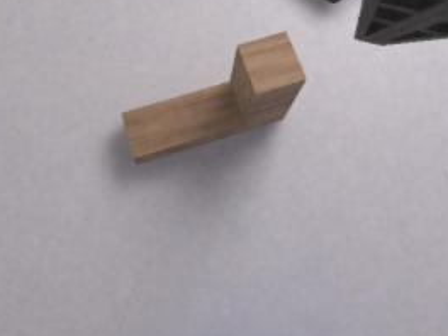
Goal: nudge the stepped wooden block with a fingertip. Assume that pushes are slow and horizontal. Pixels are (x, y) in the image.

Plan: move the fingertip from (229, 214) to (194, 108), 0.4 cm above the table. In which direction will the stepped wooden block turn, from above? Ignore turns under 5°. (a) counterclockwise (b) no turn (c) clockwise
c
